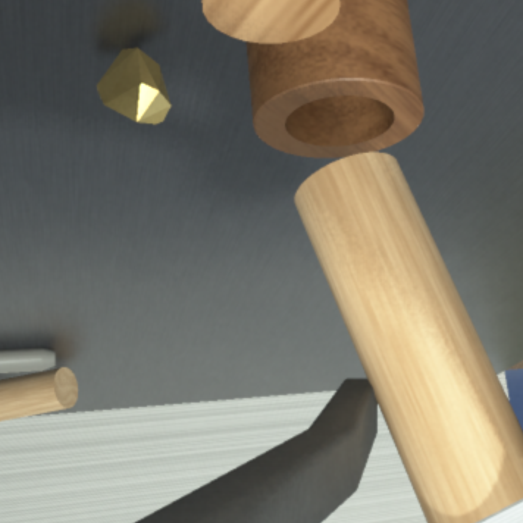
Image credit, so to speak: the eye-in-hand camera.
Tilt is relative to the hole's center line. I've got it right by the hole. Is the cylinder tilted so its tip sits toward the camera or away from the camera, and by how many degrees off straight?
Tip away from the camera, 4°
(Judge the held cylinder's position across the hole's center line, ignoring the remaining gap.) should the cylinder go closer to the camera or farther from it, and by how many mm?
farther from the camera, 14 mm
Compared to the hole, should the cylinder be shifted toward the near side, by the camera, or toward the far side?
Toward the far side, 14 mm.
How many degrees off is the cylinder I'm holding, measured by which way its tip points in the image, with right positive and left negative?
-15°
